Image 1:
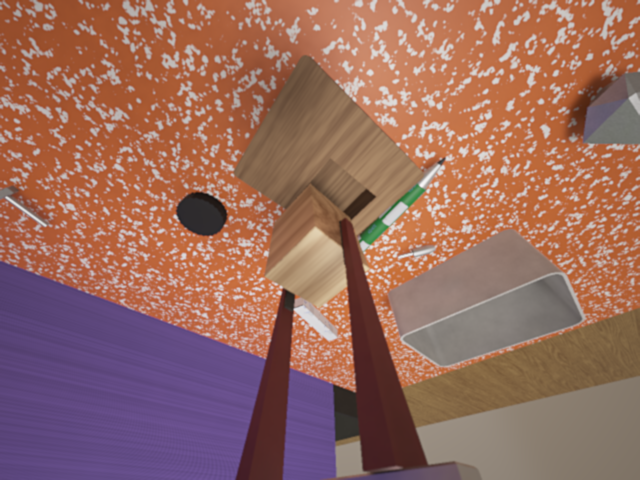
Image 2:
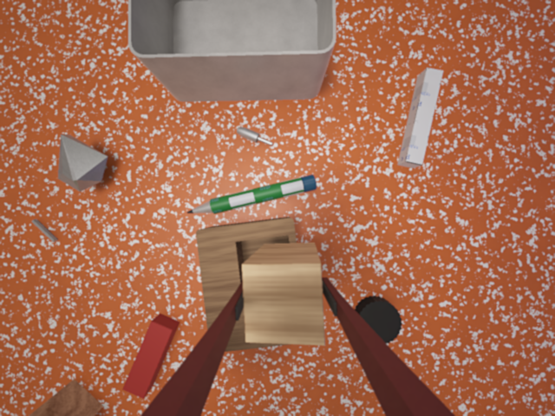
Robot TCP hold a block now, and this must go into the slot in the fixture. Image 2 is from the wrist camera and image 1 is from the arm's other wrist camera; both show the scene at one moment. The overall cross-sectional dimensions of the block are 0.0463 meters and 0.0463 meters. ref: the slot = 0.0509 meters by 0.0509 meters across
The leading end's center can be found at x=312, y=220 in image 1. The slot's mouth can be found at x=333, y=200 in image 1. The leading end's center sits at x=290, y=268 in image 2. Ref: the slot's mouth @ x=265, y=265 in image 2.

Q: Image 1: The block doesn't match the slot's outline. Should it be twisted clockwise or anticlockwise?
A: anticlockwise
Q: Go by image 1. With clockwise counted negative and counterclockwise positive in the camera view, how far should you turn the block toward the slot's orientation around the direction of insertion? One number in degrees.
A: +4.3°
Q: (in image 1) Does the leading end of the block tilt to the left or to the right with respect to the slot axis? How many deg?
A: Left, 4.4°
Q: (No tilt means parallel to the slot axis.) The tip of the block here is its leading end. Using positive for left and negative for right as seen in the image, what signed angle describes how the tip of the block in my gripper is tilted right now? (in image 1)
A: 4.4°
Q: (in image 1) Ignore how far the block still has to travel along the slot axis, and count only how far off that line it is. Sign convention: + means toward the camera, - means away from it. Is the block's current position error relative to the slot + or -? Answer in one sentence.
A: The error is -.
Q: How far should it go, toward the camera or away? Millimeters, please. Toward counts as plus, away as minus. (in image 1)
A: +15.0 mm
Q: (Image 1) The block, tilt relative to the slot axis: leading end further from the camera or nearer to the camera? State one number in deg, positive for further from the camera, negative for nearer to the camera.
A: +5.0
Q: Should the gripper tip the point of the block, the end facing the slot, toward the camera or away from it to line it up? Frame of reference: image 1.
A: Toward the camera
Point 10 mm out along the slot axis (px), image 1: x=334, y=206
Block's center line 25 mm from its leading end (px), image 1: x=313, y=235
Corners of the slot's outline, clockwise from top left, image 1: x=330, y=157, x=376, y=196, x=336, y=234, x=291, y=204
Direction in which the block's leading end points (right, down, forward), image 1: [-0.07, -0.55, 0.83]
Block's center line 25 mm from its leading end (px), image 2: x=288, y=277
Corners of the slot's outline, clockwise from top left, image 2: x=235, y=241, x=288, y=235, x=295, y=288, x=241, y=294
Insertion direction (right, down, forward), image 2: [0.02, 0.01, 1.00]
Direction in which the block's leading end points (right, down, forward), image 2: [0.13, 0.00, 0.99]
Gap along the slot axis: 6.2 mm
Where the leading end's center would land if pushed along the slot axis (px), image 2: x=290, y=266
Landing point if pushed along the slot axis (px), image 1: x=312, y=216
